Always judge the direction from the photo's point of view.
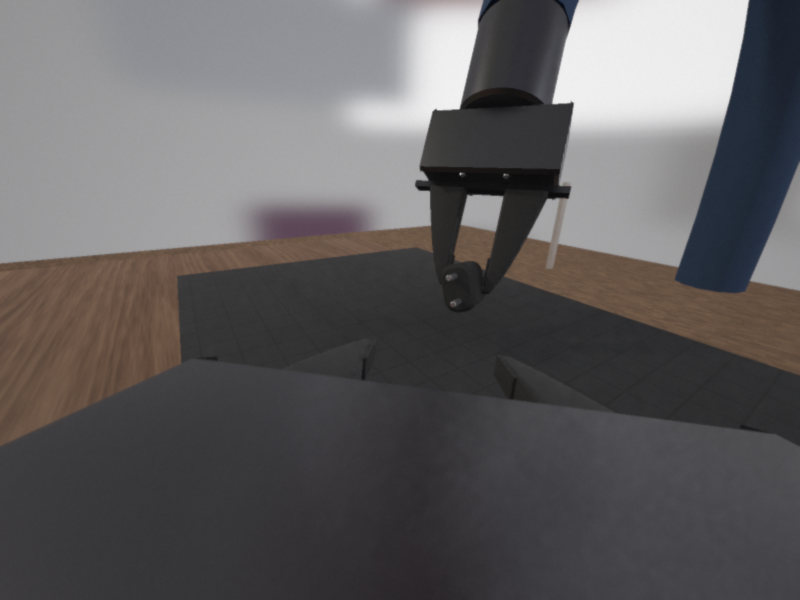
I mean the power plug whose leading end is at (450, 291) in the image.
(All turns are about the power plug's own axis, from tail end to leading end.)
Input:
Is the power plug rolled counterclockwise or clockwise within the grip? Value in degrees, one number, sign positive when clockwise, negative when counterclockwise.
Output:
-18

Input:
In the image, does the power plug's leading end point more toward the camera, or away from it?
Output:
toward
